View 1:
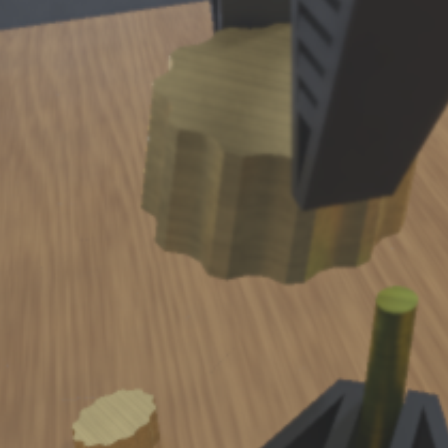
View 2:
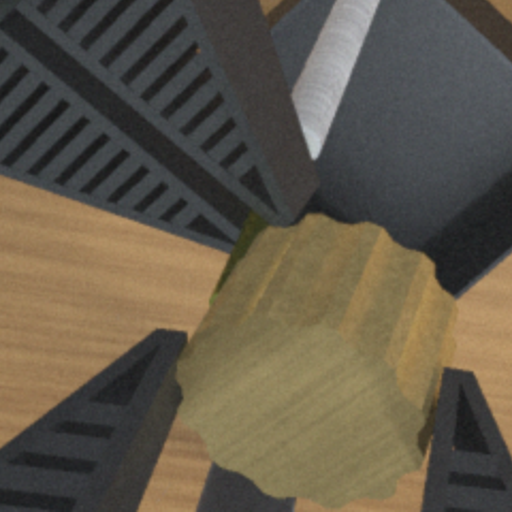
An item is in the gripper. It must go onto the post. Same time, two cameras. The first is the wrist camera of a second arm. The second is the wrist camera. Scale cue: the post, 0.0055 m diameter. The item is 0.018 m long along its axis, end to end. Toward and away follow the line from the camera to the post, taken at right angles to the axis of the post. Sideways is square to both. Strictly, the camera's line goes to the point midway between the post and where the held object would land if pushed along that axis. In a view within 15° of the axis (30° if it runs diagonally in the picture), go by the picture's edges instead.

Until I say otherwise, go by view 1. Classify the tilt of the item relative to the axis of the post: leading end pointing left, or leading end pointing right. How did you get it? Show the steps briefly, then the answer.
Leading end at [281, 194]
10 mm back along its center line: [291, 134]
If it were straight, that would be at [288, 129]
The difference has a component of 3.6 px right
At about 7.52 px/mm, that's 3.6 / 7.52 = 0.5 mm
Its tail end leans asin(0.5 / 10) = 3° that way, so its leading end points left
=> Left
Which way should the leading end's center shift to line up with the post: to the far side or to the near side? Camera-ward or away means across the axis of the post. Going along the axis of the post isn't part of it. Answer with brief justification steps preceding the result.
View 1: leading end at [281, 194], post at [397, 299]
View 2: leading end at [346, 307], post at [225, 304]
Let g be the gap along the axis, d the offset away from view 1's camera, and s the offset to the right in view 1
s ≈ -16.9 mm
In view 1 it looks 12.6 mm out along the axis: 0.81 g + 0.58 d + 0.05 s = 12.6
In view 2 it looks 16.9 mm across the axis (right is positive): 0.99 d - 0.12 s = 16.9
Solving: g = 5.8 mm, d = 15.0 mm
=> Near side
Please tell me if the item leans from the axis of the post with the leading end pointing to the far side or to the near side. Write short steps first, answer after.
If it were straight, the item would be seen about 60° from end-on
It's seen about 53° from end-on
Its tail end leans 60 - 53 = 7° to the near side, so its leading end points to the far side
=> Far side
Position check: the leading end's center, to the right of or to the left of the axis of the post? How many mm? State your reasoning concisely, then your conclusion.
Leading end at [281, 194], post at [397, 299]
Gap along the axis ≈ 5.9 mm
Pushed straight on, it lands at [277, 231]
Its miss has a component of 126.9 px left
Scale that way ≈ 7.51 px/mm
Offset = 126.9 / 7.51 = 16.9 mm
=> Left, 16.9 mm
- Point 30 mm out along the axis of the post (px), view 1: [426, 88]
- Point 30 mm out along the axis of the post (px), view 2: [142, 495]
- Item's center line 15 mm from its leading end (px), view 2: [306, 396]
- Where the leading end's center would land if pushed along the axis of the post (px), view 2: [354, 276]
